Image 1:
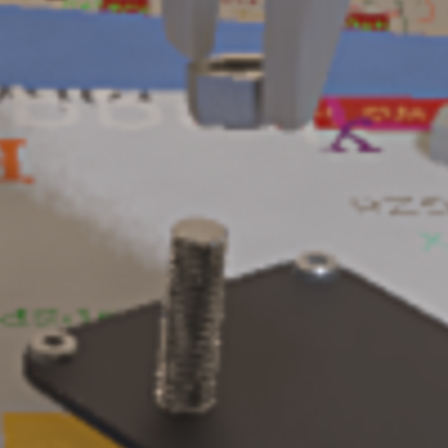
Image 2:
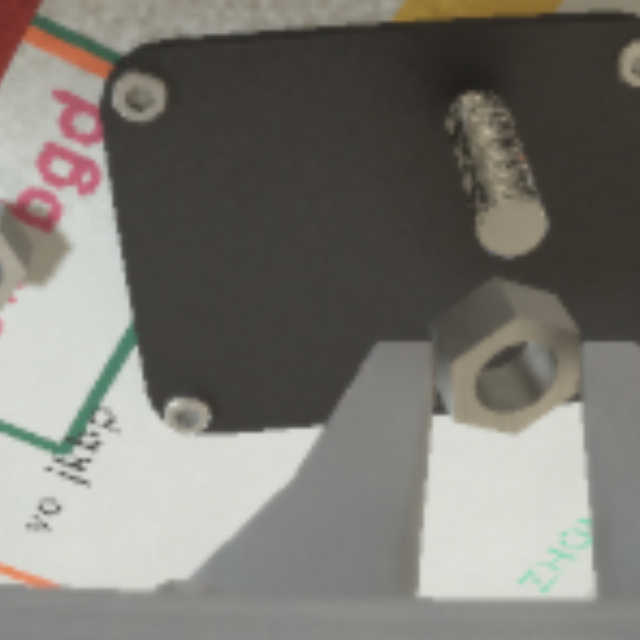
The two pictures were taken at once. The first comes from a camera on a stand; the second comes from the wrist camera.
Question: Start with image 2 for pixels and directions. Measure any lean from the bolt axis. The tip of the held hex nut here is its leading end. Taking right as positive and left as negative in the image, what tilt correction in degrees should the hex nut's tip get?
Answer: 10°

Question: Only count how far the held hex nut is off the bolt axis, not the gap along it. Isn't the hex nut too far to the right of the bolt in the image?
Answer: No
